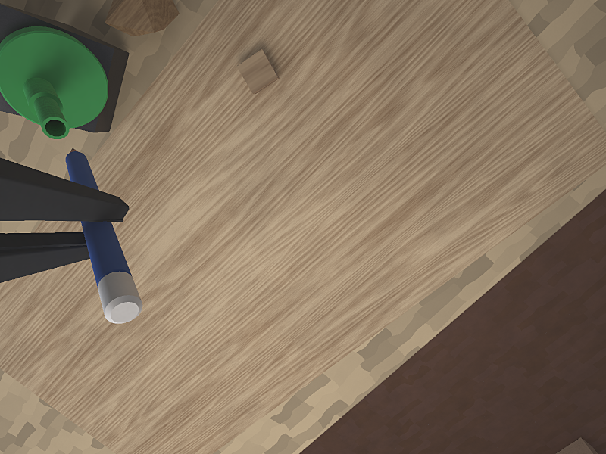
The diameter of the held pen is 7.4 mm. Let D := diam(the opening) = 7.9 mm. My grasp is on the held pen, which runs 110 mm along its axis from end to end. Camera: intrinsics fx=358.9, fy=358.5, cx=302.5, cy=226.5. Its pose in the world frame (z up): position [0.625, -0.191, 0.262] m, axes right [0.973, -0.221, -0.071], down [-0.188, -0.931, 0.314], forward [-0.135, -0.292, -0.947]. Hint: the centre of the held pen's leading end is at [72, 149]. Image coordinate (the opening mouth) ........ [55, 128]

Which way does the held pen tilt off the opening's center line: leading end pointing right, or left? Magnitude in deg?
Right, 2°
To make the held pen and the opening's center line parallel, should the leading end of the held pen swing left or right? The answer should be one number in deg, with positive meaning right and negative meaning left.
-2
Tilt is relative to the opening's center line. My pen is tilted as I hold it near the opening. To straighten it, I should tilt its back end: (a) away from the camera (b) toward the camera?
a
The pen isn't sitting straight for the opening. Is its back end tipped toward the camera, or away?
Toward
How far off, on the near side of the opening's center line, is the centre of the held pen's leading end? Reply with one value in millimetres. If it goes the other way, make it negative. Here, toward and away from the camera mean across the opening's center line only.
-2
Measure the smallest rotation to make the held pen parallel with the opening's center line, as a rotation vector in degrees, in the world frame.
[4, 2, -2]
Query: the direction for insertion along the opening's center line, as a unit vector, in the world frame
[-0.56, 0.42, -0.72]
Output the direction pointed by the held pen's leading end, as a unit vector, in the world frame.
[-0.54, 0.35, -0.77]
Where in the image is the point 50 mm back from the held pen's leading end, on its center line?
[88, 196]
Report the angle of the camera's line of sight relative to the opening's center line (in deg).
19°
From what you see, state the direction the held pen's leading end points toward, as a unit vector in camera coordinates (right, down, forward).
[-0.55, -0.46, 0.70]
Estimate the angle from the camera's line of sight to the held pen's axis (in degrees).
18°
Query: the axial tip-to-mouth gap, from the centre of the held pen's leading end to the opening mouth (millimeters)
23 mm
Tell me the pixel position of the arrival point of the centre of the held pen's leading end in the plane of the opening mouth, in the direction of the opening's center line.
[64, 130]
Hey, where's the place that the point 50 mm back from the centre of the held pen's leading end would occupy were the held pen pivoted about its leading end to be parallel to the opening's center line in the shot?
[99, 204]
